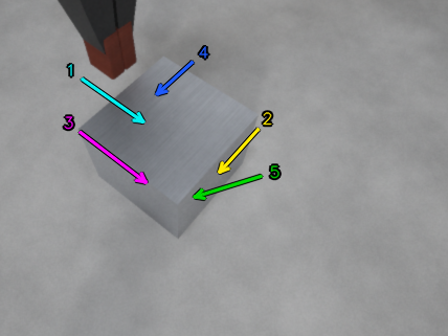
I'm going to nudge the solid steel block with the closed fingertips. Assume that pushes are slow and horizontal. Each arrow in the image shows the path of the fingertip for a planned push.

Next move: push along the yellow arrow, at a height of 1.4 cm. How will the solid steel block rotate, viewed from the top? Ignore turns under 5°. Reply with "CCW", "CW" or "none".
CW
